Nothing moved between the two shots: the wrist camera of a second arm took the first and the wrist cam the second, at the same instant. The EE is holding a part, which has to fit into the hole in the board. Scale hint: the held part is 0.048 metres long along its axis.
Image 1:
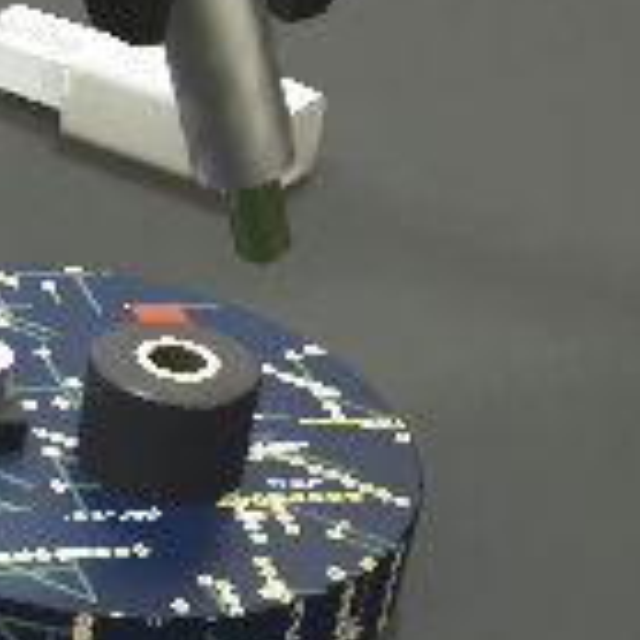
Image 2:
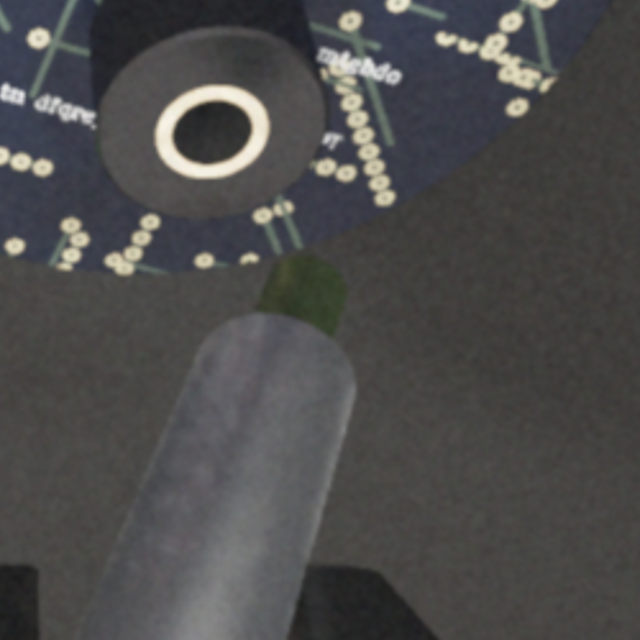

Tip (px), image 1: (265, 252)
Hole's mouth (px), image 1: (177, 359)
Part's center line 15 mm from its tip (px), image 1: (236, 125)
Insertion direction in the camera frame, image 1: [-0.07, 0.86, 0.51]
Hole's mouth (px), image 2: (212, 133)
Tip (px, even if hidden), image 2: (308, 282)
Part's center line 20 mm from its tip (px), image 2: (241, 472)
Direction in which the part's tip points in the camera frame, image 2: [0.36, -0.64, 0.68]
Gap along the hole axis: 12.6 mm
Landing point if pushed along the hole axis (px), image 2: (284, 167)
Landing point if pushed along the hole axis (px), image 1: (243, 363)
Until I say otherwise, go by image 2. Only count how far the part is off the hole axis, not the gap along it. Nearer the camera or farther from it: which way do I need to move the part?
Nearer the camera.
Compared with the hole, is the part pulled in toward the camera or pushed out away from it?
Pushed out
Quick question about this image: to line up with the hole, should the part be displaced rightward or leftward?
It should be displaced leftward.
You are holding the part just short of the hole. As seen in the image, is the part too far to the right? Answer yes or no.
Yes
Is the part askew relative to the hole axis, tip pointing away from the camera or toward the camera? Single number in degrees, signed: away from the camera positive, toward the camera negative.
13
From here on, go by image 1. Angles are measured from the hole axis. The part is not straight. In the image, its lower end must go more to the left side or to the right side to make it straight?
left
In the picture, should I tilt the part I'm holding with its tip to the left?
Yes
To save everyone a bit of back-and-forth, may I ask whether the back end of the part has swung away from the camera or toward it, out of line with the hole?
Toward
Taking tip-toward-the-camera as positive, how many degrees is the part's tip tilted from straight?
-10 degrees
